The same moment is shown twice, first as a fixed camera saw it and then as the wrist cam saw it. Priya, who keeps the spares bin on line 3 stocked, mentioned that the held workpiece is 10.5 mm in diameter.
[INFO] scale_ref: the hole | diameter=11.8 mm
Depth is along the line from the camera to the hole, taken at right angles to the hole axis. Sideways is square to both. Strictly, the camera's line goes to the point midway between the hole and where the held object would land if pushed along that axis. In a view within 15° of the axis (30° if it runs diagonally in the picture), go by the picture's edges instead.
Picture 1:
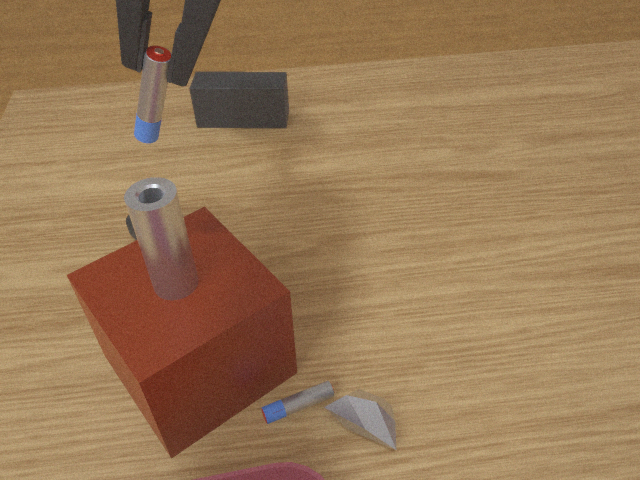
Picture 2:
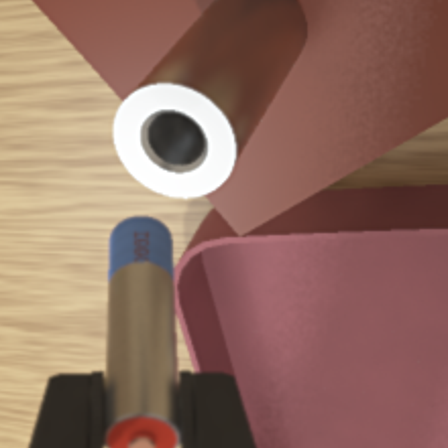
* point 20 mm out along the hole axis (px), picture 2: (137, 192)
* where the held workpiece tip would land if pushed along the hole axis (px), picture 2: (202, 147)
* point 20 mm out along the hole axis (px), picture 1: (140, 160)
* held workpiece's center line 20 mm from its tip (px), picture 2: (141, 320)
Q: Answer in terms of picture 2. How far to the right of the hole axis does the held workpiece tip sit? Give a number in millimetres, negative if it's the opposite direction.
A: 5.1
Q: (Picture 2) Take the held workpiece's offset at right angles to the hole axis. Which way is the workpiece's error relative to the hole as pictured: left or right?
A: Right
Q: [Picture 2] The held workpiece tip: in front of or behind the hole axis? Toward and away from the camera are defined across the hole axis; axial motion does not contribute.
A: in front
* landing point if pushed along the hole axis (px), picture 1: (162, 194)
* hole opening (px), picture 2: (173, 142)
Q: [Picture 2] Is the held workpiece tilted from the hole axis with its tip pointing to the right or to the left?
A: left
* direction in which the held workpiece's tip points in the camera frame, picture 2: [0.00, -0.71, 0.70]
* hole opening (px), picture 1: (150, 193)
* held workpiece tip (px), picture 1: (146, 135)
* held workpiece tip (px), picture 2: (140, 239)
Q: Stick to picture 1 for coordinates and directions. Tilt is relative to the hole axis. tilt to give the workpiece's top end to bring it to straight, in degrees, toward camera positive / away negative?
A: -13°
